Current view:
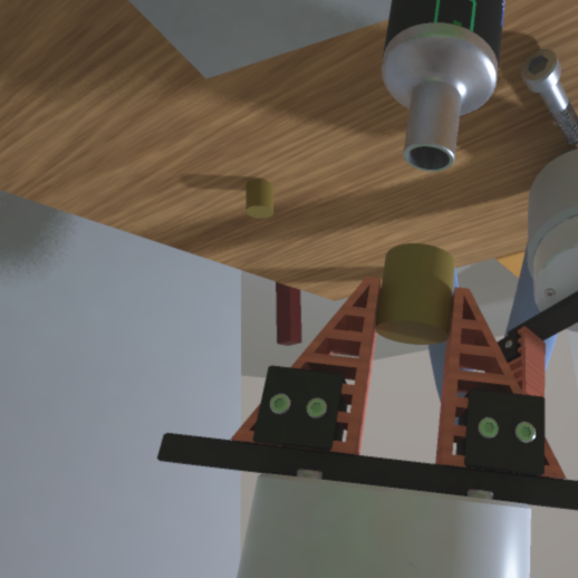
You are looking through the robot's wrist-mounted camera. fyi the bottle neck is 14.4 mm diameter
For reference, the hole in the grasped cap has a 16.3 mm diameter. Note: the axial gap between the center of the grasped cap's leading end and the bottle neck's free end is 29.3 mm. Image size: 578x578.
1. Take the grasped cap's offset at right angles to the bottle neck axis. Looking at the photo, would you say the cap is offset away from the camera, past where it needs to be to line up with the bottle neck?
Yes
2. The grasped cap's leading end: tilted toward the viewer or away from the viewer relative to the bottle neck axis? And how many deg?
Away, 7°
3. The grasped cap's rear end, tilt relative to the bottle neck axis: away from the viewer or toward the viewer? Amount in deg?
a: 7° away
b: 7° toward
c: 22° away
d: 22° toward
b
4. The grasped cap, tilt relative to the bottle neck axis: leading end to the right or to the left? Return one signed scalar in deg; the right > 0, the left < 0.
0
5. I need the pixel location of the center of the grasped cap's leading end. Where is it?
x=420, y=260
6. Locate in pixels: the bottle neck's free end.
x=428, y=158
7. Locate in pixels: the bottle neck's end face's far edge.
x=427, y=171
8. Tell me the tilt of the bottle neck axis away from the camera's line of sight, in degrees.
59°
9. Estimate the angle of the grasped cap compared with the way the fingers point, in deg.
0°
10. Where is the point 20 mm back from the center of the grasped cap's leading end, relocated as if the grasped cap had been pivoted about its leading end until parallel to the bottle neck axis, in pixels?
x=411, y=332
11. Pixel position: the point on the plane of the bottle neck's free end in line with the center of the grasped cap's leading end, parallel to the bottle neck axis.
x=432, y=162
